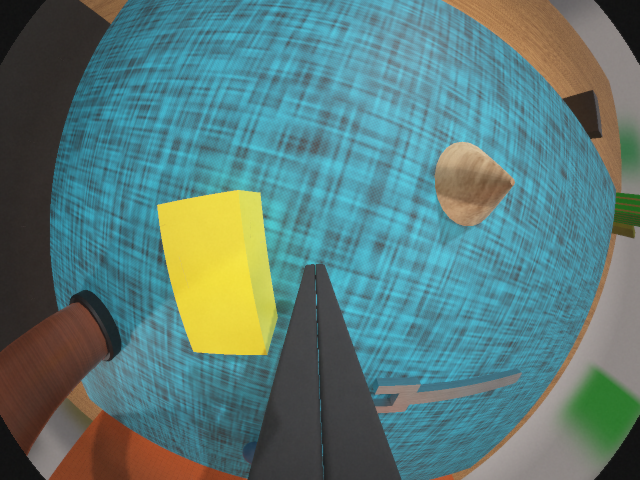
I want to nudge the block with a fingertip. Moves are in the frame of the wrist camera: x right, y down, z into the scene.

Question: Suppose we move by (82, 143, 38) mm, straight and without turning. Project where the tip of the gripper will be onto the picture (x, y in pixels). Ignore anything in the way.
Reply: (404, 409)

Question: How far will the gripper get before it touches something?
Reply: All the way

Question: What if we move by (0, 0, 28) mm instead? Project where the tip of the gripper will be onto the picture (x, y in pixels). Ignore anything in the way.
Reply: (316, 265)

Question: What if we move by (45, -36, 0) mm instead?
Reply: (394, 206)

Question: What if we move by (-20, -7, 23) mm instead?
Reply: (285, 255)

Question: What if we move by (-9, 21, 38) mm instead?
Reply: (304, 292)
